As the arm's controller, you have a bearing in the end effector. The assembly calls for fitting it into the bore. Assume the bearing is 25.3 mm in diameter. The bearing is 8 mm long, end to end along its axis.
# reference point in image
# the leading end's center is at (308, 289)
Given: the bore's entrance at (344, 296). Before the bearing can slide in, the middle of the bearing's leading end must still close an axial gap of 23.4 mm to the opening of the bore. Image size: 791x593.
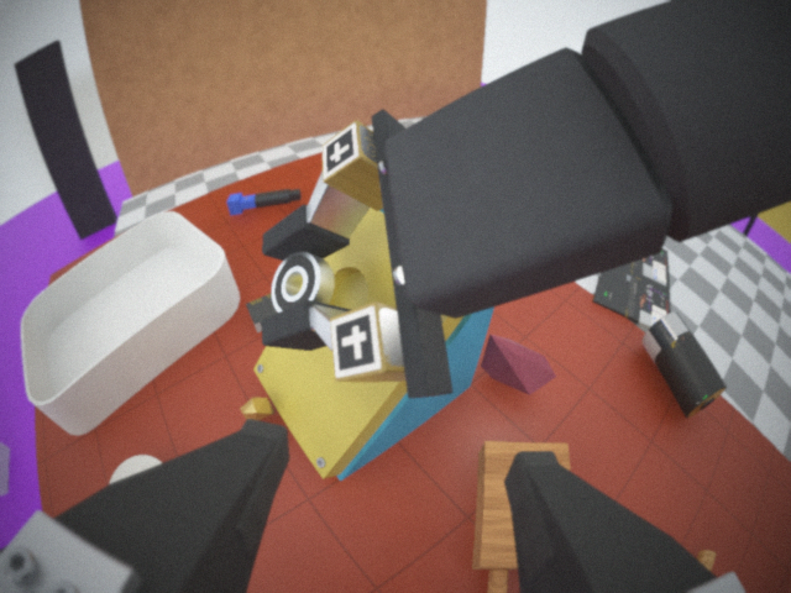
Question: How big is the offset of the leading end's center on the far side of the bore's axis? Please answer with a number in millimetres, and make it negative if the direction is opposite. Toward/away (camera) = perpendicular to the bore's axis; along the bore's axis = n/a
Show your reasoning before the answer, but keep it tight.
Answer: Leading end at (308, 289), bore at (344, 296)
Gap along the axis ≈ 23.4 mm
Pushed straight in, it lands at (348, 300)
Its miss has a component of 5.6 px nearer to the camera
Scale that way ≈ 1.68 px/mm
Offset = 5.6 / 1.68 = 3.3 mm
=> -3.3

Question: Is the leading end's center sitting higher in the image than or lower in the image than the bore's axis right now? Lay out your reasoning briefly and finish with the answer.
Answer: Leading end at (308, 289), bore at (344, 296)
Gap along the axis ≈ 23.4 mm
Pushed straight in, it lands at (348, 300)
Its miss has a component of 2.8 px toward the bottom of the picture
Scale that way ≈ 2.31 px/mm
Offset = 2.8 / 2.31 = 1.2 mm
=> Lower

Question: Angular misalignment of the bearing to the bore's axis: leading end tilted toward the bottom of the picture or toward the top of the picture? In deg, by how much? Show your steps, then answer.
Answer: Leading end at (308, 289)
10 mm back along its center line: (290, 282)
If it were straight, that would be at (288, 283)
The difference has a component of 0.9 px toward the top of the picture
At about 2.77 px/mm, that's 0.9 / 2.77 = 0.3 mm
Its tail end leans asin(0.3 / 10) = 2° that way, so its leading end points toward the bottom of the picture
=> 2° down
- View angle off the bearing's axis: 46°
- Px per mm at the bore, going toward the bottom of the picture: 2.3
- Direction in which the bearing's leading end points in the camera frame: [0.50, 0.21, 0.84]
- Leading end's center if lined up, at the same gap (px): (304, 284)
